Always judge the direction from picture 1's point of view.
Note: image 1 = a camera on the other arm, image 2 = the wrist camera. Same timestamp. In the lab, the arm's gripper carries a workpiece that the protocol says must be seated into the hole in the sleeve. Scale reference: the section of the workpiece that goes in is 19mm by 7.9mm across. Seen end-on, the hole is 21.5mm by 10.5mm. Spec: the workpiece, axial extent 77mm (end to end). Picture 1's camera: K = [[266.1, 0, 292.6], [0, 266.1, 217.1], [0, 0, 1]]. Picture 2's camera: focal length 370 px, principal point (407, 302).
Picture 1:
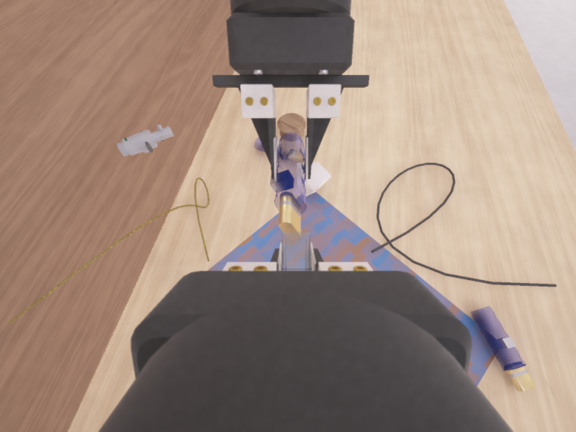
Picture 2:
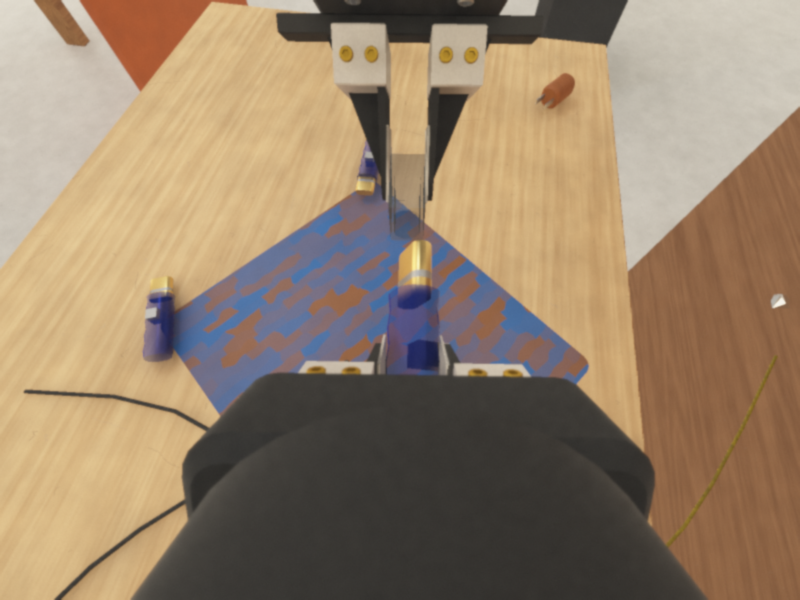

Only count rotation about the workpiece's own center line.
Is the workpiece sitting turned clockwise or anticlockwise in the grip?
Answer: anticlockwise

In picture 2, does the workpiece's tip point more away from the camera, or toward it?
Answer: away

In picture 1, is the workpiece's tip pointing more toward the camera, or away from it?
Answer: toward

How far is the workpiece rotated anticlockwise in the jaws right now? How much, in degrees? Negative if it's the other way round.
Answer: 25
